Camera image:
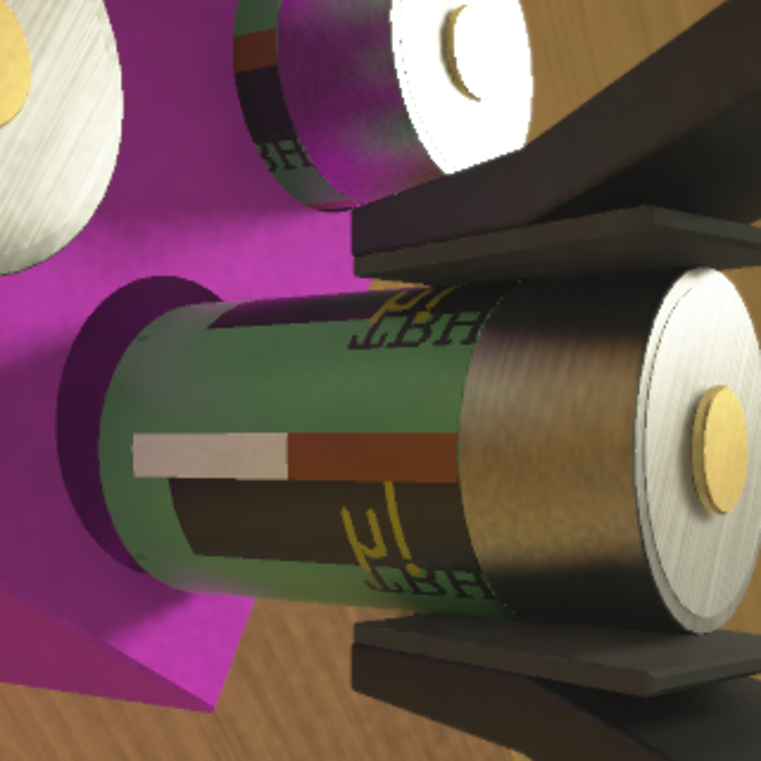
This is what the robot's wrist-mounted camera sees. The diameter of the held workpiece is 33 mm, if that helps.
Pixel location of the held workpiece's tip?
(207, 448)
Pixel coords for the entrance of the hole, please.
(175, 426)
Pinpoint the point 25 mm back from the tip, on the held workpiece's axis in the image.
(384, 449)
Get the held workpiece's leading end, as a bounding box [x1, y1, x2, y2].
[97, 304, 298, 592]
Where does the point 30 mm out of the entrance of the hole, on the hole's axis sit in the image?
(391, 424)
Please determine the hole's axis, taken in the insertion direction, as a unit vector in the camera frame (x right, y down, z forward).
[-0.85, 0.00, 0.52]
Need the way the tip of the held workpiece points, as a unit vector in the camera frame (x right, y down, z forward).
[-0.85, 0.00, 0.53]
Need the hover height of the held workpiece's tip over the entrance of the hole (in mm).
2
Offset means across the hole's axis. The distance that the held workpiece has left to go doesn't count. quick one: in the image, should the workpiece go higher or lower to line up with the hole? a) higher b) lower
a
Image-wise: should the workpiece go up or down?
Up
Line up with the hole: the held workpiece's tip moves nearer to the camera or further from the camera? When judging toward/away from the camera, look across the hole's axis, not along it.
nearer
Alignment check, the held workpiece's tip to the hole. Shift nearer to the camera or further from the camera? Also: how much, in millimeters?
3 mm nearer
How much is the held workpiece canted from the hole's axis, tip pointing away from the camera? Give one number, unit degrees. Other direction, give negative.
0.4
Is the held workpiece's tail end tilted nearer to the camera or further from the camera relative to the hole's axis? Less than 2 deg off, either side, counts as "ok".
ok
